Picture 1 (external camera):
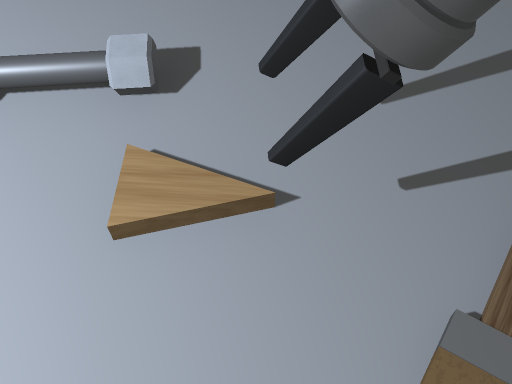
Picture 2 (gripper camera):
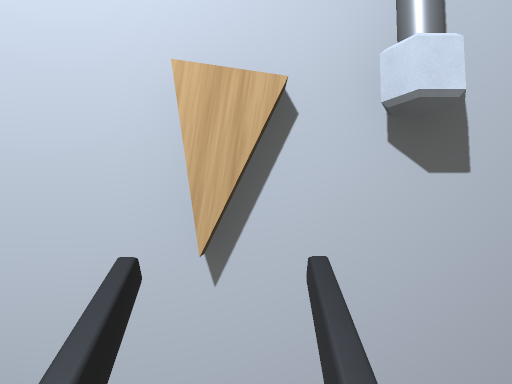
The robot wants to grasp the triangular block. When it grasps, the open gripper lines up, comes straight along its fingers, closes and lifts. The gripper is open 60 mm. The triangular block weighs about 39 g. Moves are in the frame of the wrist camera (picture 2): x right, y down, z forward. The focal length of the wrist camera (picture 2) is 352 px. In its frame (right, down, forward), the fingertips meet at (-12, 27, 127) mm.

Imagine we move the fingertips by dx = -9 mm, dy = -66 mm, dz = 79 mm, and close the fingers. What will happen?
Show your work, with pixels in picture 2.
Open fingertips: (168, 125) and (271, 125)
Their height above the table: 5 mm
Way in: clear.
The fingers overlap it by 21 mm from their tips.
Width at the pads: 49 mm
Once gripped, the pads press on it about 15° from head-on.
Weight: about 39 g
Center of mass: (221, 132)
The pads can hold that.
Answer: It's held firmly, and lifts cleanly.
